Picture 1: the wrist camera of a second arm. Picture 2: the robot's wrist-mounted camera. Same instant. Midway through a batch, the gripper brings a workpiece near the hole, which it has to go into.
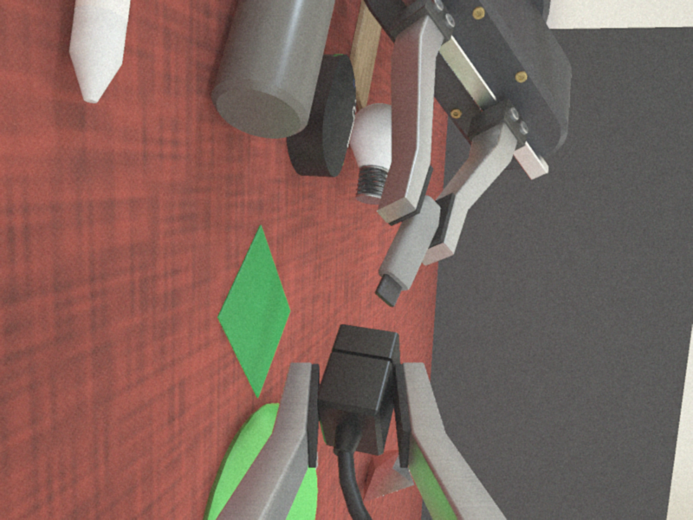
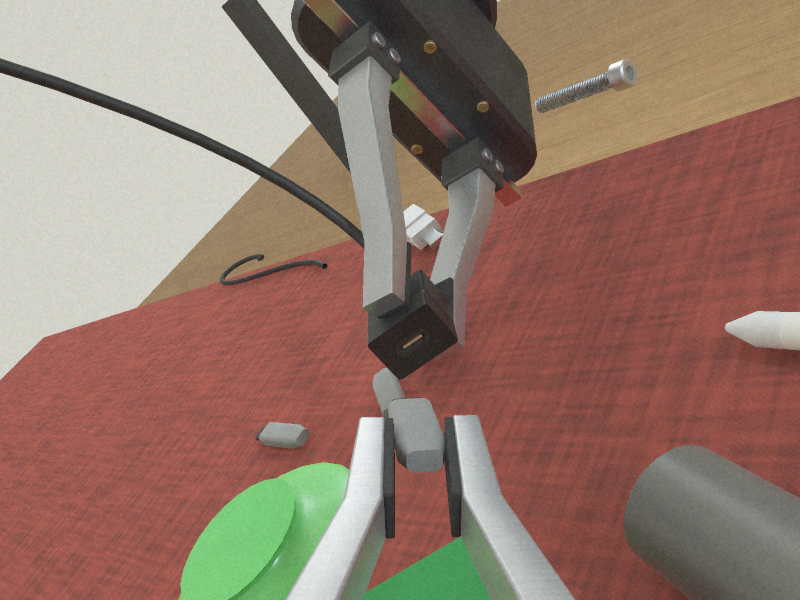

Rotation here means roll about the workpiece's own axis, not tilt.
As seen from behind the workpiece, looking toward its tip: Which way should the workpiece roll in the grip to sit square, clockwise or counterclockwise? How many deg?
clockwise, 1 degree
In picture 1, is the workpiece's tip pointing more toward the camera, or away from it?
toward
